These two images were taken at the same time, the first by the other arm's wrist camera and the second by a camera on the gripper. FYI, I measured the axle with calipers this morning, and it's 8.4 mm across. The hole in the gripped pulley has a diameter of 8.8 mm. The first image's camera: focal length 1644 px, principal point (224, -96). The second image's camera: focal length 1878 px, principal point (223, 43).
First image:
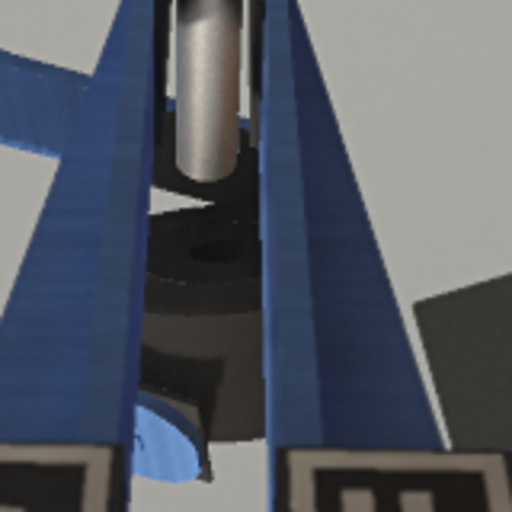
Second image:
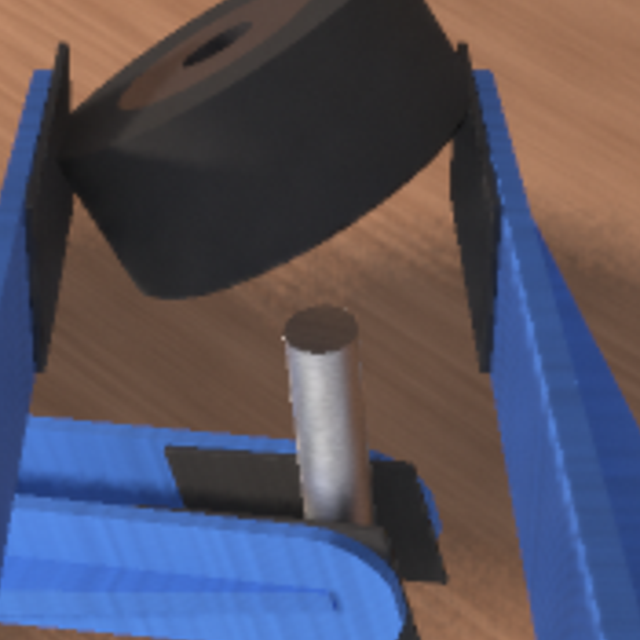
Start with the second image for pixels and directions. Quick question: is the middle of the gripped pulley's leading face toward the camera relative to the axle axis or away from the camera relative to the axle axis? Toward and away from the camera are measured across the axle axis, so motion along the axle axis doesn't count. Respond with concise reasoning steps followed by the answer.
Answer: The second image: leading end at (306, 185), axle at (320, 329)
The first image: leading end at (218, 251), axle at (206, 158)
Let g be the gap along the axis, d the offset away from the second image's camera, and s the offset to the right in the second image
s ≈ 0.0 mm
In the second image it looks 15.4 mm out along the axis: 0.76 g + 0.64 d = 15.4
In the first image it looks 2.1 mm across the axis (right is positive): 0.91 d + 0.4 s = 2.1
Solving: g = 18.3 mm, d = 2.3 mm
Final answer: away
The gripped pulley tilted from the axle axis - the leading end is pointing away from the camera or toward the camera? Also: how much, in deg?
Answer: toward, 18°
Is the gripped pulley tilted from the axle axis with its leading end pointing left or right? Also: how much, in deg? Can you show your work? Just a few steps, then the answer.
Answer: Leading end at (306, 185)
10 mm back along its center line: (258, 109)
If it were straight, that would be at (298, 108)
The difference has a component of 40.2 px left
At about 9.43 px/mm, that's 40.2 / 9.43 = 4.3 mm
Its rear end leans asin(4.3 / 10) = 25° that way, so its leading end points right
Final answer: right, 25°
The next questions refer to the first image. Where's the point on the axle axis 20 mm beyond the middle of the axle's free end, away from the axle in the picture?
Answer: (204, 253)
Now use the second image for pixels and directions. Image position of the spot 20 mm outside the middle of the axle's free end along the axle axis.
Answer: (305, 184)
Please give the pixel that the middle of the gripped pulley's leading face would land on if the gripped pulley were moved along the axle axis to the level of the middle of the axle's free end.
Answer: (319, 316)
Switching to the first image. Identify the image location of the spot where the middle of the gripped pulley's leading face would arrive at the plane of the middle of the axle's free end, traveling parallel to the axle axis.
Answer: (221, 163)
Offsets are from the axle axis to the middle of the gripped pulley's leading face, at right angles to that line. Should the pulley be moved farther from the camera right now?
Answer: Yes
